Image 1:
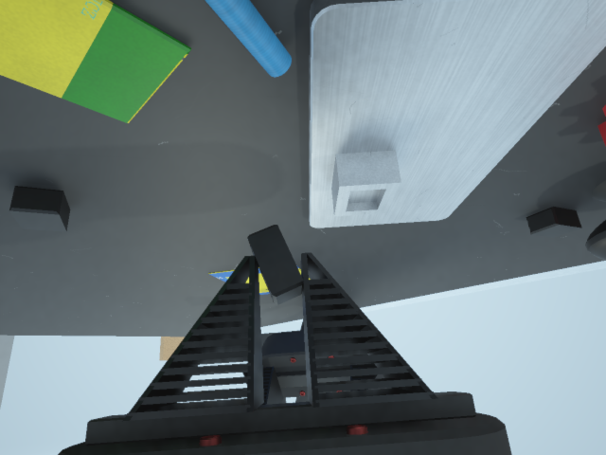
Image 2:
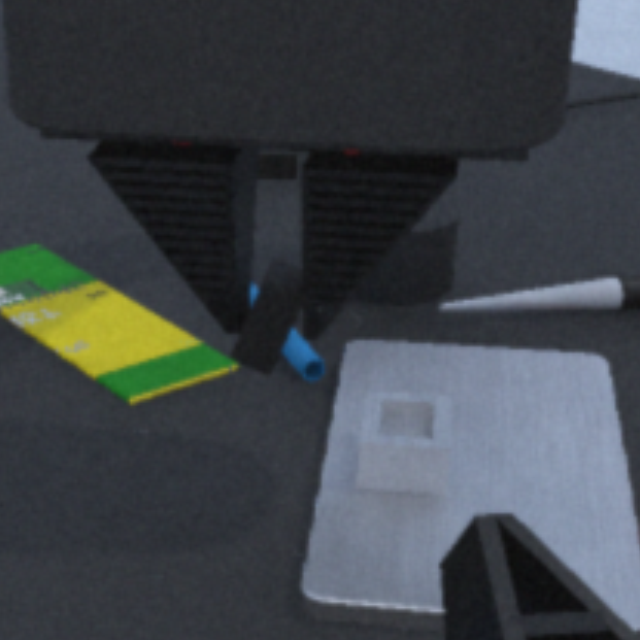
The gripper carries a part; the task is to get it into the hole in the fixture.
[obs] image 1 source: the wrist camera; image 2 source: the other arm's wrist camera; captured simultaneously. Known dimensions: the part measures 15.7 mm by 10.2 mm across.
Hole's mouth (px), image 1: [364, 201]
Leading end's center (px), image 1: [263, 237]
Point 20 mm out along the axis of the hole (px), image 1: [372, 256]
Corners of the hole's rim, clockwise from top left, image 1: [350, 191], [386, 188], [377, 209], [345, 211]
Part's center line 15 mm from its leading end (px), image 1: [281, 277]
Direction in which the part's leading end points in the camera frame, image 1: [-0.42, -0.85, 0.32]
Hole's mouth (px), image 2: [407, 418]
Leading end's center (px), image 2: [254, 355]
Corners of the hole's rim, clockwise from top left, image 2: [383, 399], [434, 403], [432, 438], [378, 434]
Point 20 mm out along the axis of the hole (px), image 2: [412, 338]
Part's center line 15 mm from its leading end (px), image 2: [279, 300]
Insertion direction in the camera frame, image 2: [0.02, 0.88, 0.48]
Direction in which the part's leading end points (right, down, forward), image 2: [-0.33, 0.79, 0.51]
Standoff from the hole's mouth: 1.20 cm
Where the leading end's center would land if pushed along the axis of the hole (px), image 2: [253, 401]
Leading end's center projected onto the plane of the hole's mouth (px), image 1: [262, 203]

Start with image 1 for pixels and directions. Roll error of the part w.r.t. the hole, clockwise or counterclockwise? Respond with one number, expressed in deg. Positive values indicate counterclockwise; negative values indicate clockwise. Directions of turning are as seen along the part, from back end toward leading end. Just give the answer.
-2

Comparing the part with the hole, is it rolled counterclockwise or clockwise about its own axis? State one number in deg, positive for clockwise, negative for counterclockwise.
+2

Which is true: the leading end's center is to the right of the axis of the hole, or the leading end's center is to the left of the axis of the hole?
Left

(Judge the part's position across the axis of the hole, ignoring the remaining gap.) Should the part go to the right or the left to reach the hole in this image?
The right

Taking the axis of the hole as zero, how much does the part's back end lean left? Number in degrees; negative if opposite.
-21

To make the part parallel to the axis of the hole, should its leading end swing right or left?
Right

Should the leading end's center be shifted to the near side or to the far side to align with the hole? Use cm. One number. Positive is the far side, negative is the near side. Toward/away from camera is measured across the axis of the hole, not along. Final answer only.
+0.47

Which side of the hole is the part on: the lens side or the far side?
the lens side

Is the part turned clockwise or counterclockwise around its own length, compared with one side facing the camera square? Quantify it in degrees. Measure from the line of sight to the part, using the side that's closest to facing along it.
4 degrees clockwise

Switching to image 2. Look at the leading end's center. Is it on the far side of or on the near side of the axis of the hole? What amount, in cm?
0.54 cm to the far side

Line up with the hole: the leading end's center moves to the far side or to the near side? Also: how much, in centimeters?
0.54 cm to the near side

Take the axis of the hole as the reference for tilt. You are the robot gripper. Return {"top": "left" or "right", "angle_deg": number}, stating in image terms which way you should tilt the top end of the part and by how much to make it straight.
{"top": "left", "angle_deg": 21}

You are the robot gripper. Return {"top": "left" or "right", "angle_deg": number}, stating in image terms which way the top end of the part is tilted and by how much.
{"top": "right", "angle_deg": 21}
